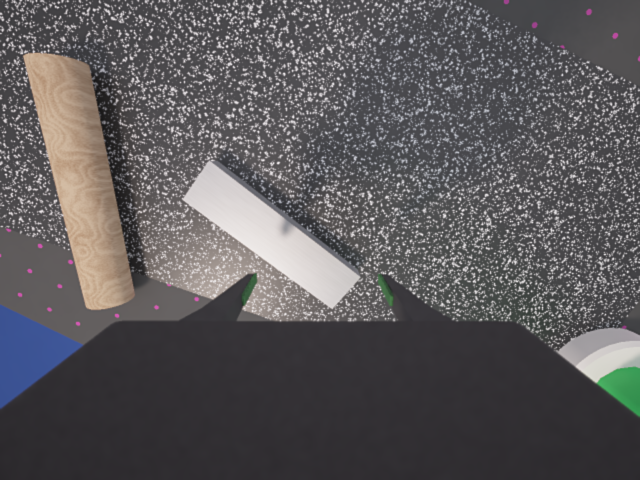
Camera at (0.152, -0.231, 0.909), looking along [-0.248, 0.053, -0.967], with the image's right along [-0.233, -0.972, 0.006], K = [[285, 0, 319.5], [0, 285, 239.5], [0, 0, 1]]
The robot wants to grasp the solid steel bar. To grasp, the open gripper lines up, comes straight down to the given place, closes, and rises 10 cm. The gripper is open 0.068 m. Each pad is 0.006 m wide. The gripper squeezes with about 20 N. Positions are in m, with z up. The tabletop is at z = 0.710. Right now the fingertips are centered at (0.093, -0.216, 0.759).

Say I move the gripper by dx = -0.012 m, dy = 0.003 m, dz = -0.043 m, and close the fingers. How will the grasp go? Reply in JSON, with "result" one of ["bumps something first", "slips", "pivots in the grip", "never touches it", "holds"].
{"result": "pivots in the grip"}
